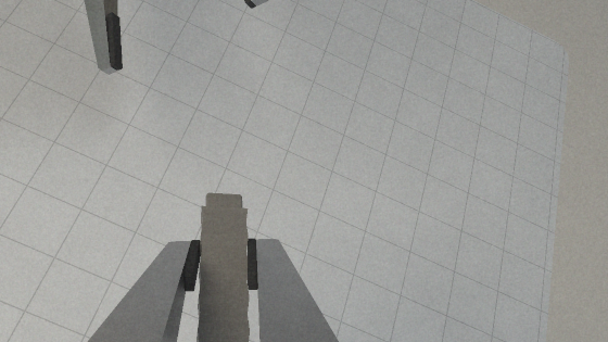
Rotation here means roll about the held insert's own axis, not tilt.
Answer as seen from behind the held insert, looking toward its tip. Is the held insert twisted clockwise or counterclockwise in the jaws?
clockwise

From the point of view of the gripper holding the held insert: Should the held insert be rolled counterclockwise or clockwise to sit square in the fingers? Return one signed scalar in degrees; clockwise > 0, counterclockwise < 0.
-7.5
